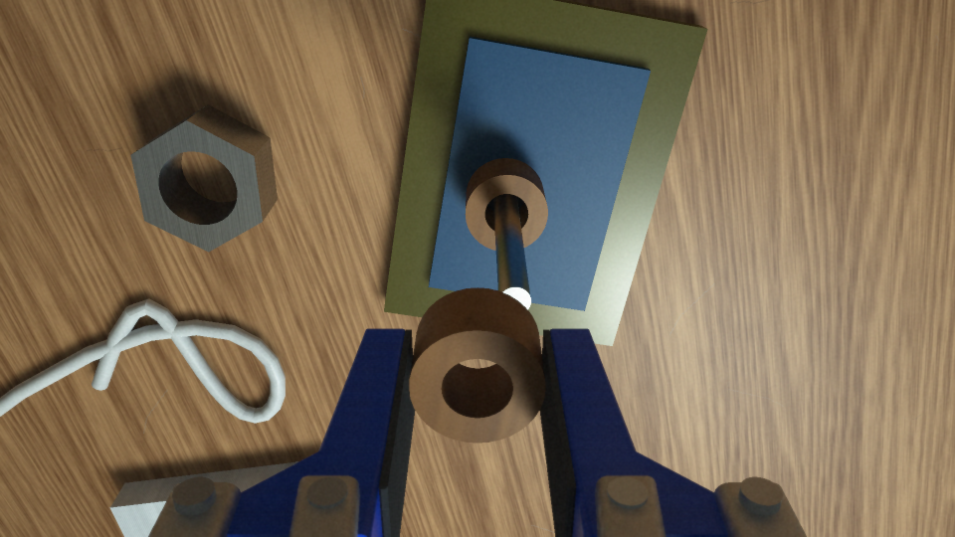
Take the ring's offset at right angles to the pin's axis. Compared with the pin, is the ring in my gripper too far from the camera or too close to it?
It's too close to the camera.
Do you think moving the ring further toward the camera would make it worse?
Yes
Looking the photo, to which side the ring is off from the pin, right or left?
Left
